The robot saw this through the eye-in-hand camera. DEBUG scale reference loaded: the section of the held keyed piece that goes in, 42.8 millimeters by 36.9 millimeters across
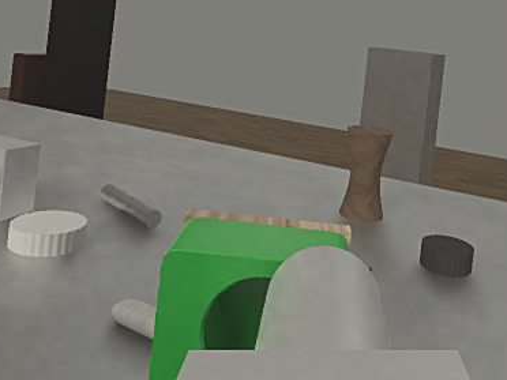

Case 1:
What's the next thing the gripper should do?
Twist the held keyed piece 6° clockwise, as seen from its tail end. Shift the held keyed piece 19.8 mm left and 14.6 mm farther from the camera. Then slide it straight in.
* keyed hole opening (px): (259, 336)
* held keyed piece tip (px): (323, 302)
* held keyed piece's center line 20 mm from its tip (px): (323, 335)
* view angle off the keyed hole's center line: 29°
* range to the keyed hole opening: 21.1 cm
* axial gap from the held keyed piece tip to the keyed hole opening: 3.6 mm
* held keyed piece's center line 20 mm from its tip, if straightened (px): (323, 335)
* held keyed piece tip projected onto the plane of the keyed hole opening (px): (323, 297)
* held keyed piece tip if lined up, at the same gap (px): (258, 342)
